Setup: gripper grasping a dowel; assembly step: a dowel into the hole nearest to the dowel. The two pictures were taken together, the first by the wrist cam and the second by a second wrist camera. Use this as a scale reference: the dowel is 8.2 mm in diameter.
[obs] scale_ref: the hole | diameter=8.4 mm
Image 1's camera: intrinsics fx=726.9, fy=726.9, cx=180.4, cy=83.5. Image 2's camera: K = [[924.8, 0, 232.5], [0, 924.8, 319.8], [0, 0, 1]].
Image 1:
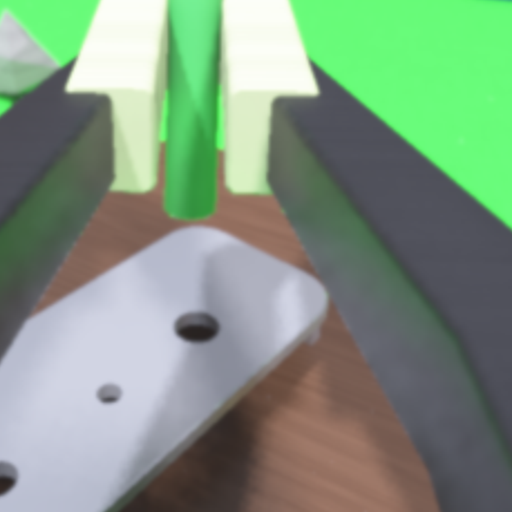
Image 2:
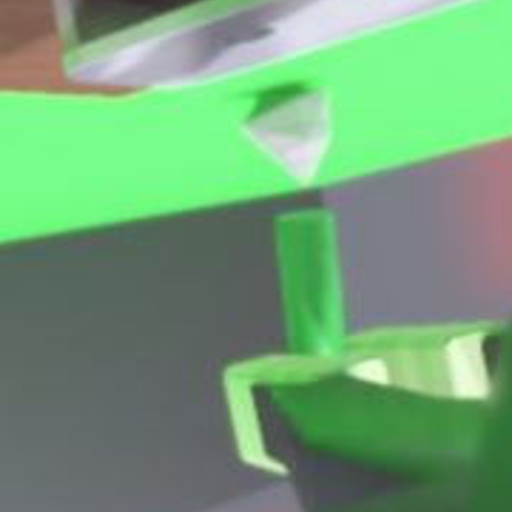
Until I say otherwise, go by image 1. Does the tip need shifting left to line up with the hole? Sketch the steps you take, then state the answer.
Tip at (190,210), hole at (196,326)
Gap along the axis ≈ 26.8 mm
Pushed straight in, it lands at (188,344)
Its miss has a component of 7.8 px left
Scale that way ≈ 5.68 px/mm
Offset = 7.8 / 5.68 = 1.4 mm
Answer: no

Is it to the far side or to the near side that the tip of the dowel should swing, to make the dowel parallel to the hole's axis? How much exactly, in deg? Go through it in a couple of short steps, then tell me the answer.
If it were straight, the dowel would be seen about 58° from end-on
It's seen about 68° from end-on
Its tail end leans 68 - 58 = 10° to the far side, so its tip points to the near side
Answer: far side, 10 degrees

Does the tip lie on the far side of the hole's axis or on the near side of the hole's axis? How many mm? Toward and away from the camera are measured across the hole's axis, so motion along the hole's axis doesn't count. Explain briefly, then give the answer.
Image 1: tip at (190,210), hole at (196,326)
Image 2: tip at (303,214), hole at (247,36)
Let g be the gap along the axis, d the offset away from image 1's camera, and s the offset to the right in image 1
s ≈ -1.4 mm
In image 1 it looks 17.5 mm out along the axis: 0.76 g + 0.65 d = 17.5
In image 2 it looks 25.5 mm out along the axis: 0.98 g + 0.19 d - 0.08 s = 25.5
Solving: g = 26.8 mm, d = -4.4 mm
Answer: near side, 4.4 mm

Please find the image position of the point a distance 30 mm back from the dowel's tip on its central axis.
(194,23)

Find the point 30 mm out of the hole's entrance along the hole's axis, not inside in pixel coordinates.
(199,179)

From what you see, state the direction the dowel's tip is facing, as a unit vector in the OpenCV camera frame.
[-0.02, 0.98, 0.21]

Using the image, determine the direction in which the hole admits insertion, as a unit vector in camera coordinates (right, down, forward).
[-0.01, 0.93, 0.37]

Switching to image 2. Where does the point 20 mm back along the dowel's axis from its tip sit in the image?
(318,348)

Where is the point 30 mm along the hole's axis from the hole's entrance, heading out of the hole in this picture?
(287,240)

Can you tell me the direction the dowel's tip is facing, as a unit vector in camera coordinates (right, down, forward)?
[-0.13, -0.96, -0.24]

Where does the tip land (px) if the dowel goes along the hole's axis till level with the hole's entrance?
(266,26)

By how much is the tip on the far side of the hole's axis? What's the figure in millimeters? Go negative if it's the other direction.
-3.6

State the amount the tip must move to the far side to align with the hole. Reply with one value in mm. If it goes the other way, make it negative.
3.6

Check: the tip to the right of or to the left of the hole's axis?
right

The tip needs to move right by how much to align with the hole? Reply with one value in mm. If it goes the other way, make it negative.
-3.0
